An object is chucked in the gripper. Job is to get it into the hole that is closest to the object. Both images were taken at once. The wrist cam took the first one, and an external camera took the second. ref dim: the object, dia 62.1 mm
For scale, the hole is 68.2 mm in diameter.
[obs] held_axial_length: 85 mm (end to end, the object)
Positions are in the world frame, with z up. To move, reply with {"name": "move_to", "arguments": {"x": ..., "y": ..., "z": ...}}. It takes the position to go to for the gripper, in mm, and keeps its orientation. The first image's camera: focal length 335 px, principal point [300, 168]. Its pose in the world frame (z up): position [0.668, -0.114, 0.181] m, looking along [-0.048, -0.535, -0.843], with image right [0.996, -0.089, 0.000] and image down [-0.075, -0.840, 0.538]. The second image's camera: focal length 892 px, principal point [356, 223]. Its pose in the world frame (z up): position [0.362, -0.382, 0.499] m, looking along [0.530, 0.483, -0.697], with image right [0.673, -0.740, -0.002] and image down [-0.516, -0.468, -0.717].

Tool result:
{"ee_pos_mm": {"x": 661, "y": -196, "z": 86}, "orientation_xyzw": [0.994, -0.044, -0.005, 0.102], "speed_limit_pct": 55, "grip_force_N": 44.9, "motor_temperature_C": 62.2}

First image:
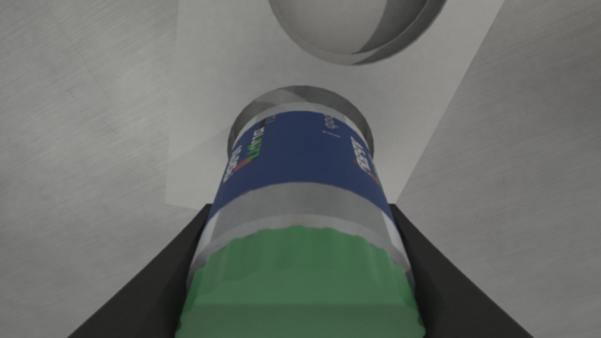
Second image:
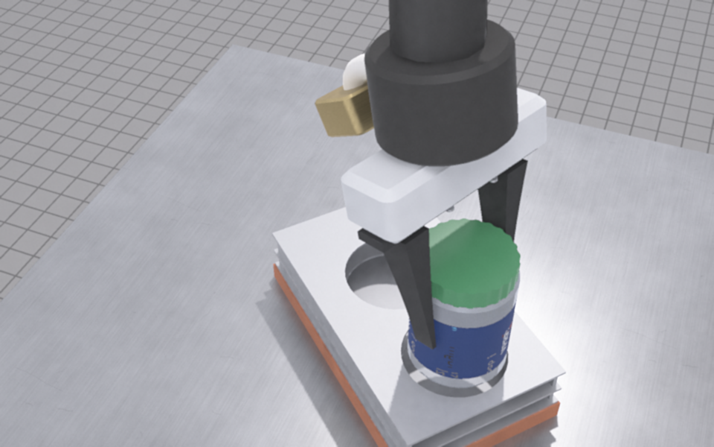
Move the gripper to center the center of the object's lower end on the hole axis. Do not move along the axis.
{"name": "move_to", "arguments": {"x": 661, "y": -195, "z": 86}}
